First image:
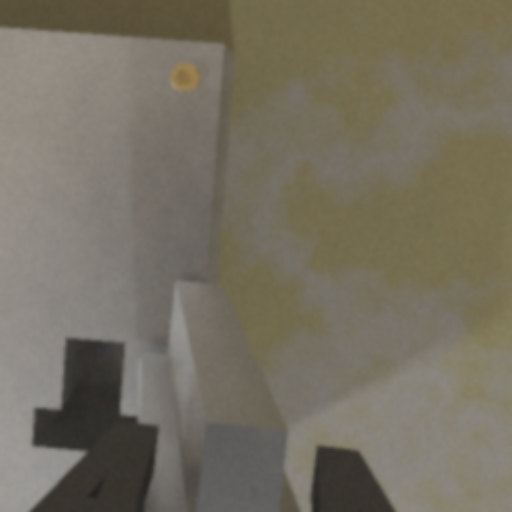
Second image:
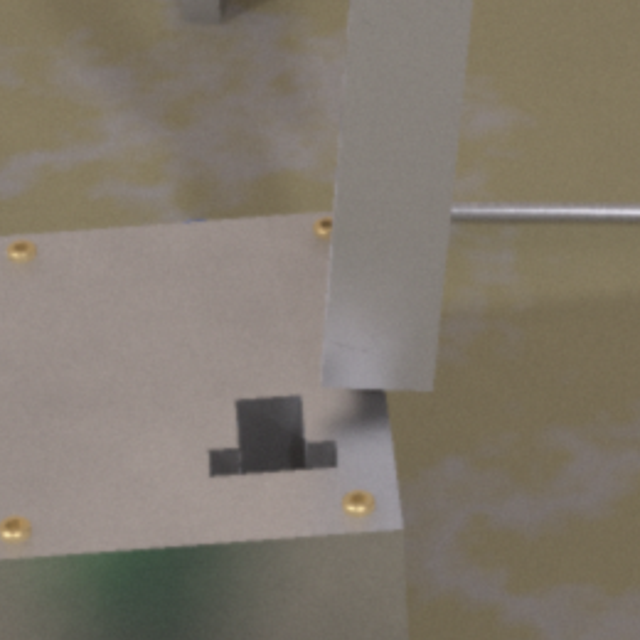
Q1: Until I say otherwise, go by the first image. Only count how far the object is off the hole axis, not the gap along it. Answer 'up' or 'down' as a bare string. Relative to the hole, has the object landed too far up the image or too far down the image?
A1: up
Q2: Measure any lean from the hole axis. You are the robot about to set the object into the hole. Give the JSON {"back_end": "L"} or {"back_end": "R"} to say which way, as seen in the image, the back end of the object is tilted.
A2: {"back_end": "R"}
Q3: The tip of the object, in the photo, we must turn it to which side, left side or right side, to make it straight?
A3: right
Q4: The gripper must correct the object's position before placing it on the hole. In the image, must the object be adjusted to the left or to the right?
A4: To the left
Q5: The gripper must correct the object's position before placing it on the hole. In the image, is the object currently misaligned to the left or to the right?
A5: To the right
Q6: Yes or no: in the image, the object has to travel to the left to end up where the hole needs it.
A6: Yes
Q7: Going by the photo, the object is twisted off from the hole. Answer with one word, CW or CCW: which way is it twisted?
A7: CW
